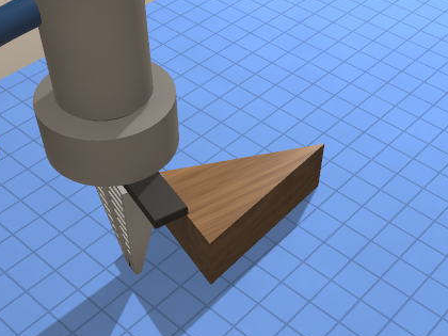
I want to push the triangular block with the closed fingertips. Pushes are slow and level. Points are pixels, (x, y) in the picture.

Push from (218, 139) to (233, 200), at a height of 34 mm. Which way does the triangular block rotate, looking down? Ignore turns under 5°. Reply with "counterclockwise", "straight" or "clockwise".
straight
